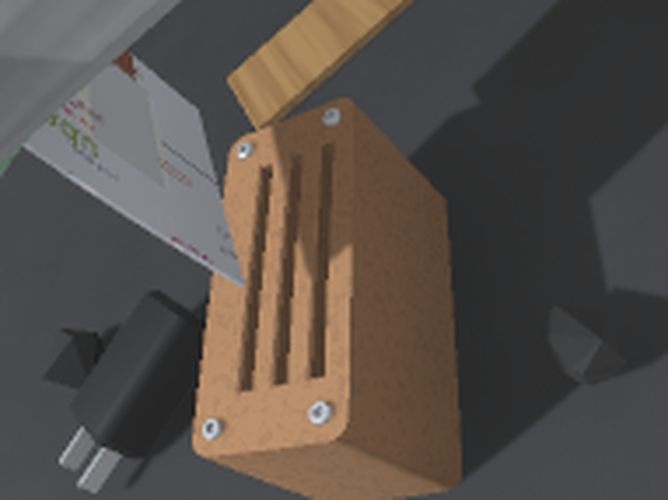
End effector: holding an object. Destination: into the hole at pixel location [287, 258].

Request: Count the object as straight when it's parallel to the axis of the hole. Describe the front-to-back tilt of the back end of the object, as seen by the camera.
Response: Leaning toward the camera
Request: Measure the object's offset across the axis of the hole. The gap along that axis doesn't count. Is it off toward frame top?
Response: Yes
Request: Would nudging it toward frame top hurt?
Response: Yes
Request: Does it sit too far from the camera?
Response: Yes.
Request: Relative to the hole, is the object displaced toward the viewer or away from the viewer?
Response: Away from the viewer
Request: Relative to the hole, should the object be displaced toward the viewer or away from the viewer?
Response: Toward the viewer
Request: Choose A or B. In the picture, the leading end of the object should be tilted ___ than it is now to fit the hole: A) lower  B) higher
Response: A
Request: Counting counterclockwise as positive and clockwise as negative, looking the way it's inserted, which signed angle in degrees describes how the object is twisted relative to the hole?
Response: 20°
